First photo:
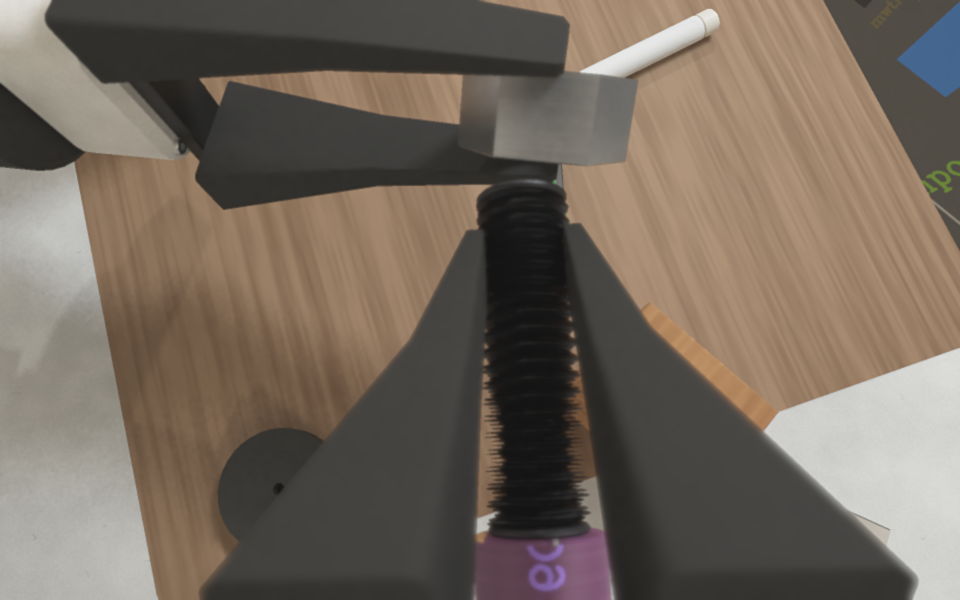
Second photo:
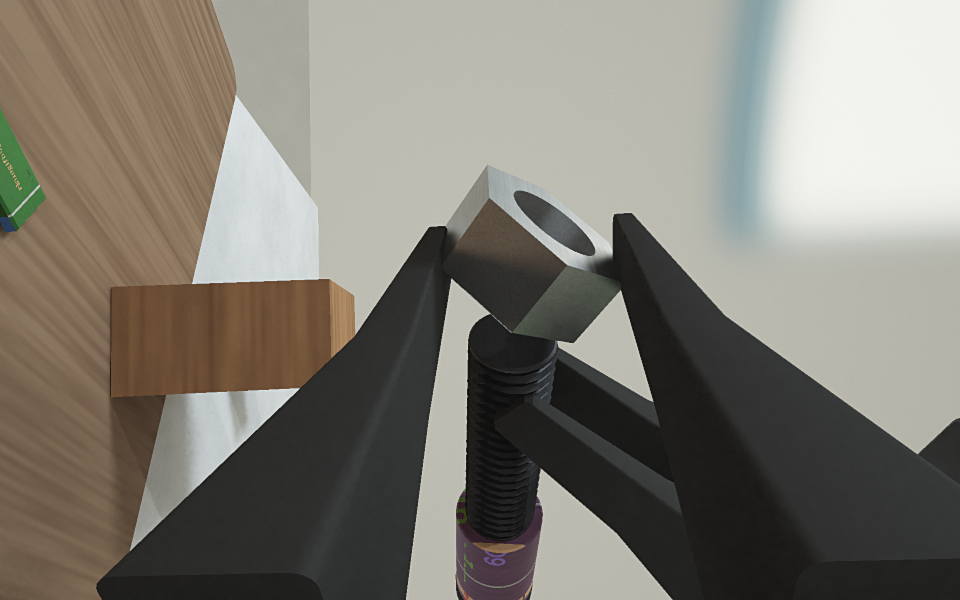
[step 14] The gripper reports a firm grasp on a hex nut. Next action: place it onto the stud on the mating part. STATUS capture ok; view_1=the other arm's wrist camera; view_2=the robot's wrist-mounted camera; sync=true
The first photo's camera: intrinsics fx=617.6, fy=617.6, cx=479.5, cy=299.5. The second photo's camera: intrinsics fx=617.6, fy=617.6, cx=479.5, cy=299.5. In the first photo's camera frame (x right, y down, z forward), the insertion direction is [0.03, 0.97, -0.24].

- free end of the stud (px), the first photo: (521, 196)
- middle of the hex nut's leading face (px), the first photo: (540, 154)
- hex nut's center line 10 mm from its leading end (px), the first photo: (545, 115)
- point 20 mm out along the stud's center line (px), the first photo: (517, 126)
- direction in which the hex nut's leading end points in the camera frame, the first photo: [-0.08, 0.94, 0.32]
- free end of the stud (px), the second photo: (513, 337)
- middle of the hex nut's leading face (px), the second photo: (506, 284)
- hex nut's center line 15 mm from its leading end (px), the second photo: (541, 239)
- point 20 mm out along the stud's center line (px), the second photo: (517, 276)
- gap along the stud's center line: 12.7 mm
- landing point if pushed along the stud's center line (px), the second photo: (504, 322)
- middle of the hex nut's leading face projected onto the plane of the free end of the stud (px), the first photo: (543, 199)
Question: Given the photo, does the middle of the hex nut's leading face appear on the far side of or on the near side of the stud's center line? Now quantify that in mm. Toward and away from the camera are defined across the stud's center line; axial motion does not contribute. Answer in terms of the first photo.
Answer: 2.5 mm to the far side
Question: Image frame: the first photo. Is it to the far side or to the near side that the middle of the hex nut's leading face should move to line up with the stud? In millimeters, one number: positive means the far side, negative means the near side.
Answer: -2.5
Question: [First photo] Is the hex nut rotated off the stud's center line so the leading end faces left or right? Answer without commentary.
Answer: left
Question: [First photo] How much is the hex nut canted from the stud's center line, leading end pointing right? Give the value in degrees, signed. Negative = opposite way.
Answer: -9.7
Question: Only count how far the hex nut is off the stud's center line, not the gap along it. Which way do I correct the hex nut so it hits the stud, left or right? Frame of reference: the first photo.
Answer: left
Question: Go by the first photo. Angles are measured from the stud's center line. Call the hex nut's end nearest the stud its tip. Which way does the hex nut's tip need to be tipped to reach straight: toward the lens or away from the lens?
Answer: Toward the lens, by 32.0°.
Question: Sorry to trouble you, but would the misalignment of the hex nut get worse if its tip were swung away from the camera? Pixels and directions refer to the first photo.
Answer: Yes
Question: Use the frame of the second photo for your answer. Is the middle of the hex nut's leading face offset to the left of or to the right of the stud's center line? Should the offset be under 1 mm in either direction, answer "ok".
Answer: left
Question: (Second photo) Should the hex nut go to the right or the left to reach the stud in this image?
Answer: The right
